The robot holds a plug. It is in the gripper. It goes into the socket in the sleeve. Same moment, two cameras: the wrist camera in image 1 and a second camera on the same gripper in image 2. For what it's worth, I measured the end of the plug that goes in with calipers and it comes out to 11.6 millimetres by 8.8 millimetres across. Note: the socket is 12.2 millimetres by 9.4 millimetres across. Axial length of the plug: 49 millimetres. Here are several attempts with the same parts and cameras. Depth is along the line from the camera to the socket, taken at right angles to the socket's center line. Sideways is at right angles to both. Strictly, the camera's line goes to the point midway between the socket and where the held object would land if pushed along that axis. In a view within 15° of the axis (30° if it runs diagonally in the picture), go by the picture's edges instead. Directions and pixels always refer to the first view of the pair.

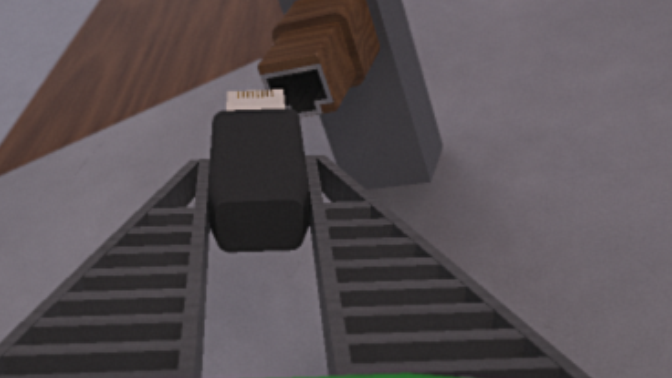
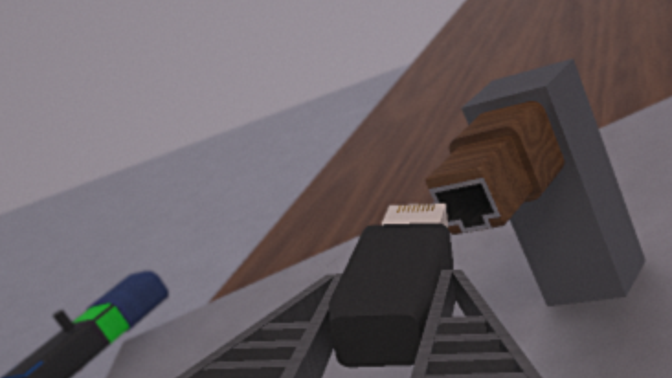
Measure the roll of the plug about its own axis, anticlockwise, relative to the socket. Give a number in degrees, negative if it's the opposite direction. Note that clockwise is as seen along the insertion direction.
-18
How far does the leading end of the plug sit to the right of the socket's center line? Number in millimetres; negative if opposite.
-5.3
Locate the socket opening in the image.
[296, 88]

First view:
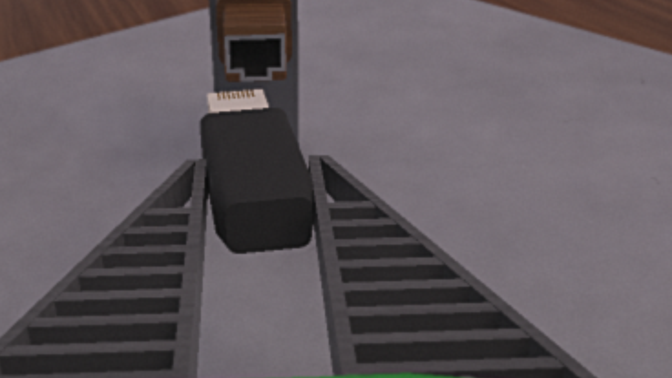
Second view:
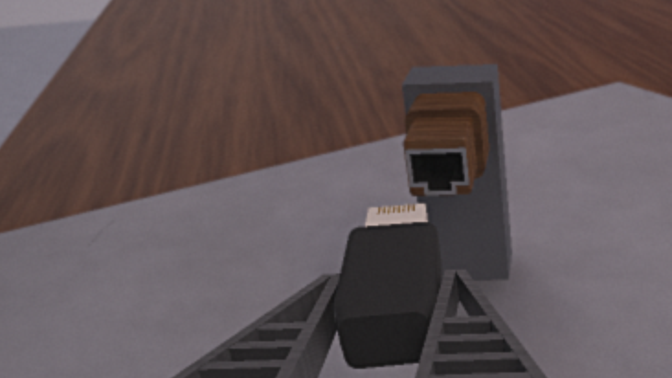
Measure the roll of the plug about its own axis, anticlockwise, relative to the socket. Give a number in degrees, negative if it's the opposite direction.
0
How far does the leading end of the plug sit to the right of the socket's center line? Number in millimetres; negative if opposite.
-4.6
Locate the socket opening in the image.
[255, 53]

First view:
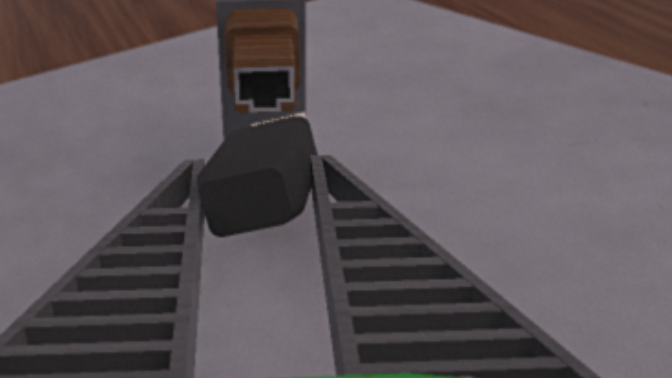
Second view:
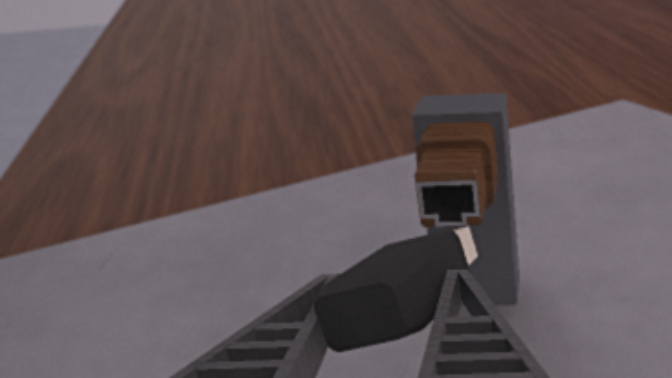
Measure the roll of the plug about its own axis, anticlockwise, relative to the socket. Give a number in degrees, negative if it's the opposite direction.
14
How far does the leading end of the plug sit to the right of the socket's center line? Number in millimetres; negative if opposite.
3.1
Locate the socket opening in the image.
[264, 85]

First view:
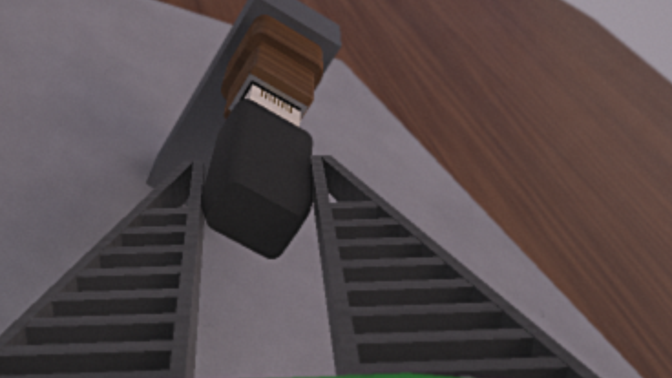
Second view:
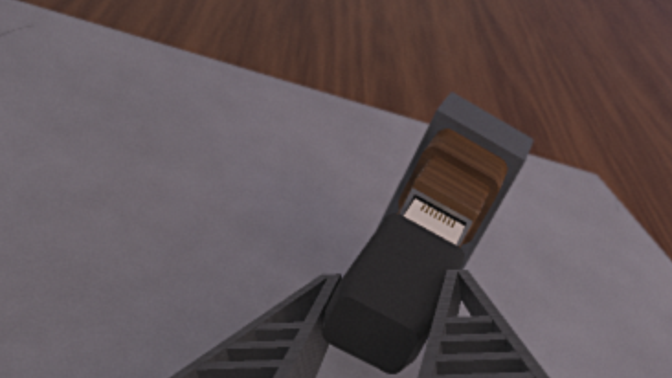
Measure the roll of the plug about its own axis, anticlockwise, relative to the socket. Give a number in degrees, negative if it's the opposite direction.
0
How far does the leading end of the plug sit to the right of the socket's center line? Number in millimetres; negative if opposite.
0.2
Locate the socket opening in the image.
[268, 108]
